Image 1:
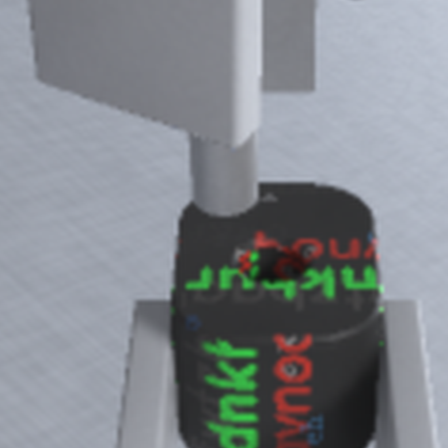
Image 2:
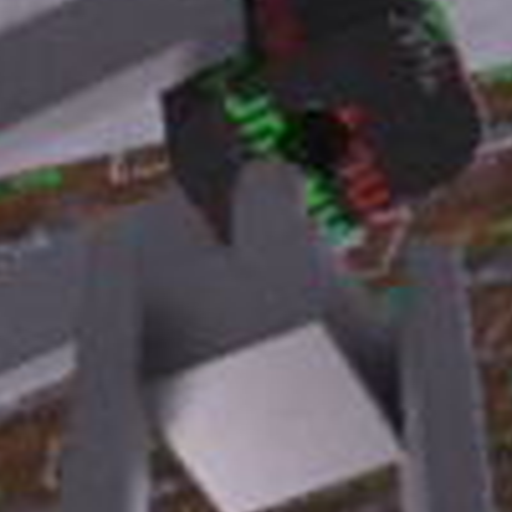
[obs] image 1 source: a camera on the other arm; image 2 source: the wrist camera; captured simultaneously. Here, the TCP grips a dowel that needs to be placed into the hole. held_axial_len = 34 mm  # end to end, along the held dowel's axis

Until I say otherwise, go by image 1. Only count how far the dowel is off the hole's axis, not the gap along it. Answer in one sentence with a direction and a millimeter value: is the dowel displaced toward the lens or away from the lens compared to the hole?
It is displaced 4.2 mm toward the lens.
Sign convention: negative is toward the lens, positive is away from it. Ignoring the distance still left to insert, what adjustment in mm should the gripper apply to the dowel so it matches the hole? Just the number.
4.2
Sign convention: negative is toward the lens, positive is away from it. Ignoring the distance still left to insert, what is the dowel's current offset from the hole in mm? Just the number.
-4.2
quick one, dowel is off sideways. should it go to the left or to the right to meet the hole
to the right
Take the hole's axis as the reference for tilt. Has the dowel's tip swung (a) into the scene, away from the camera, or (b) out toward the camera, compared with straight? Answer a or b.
a
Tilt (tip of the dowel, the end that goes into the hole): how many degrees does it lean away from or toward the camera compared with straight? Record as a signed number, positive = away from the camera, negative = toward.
8°
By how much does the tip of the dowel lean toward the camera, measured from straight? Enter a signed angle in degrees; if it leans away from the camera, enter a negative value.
-8°
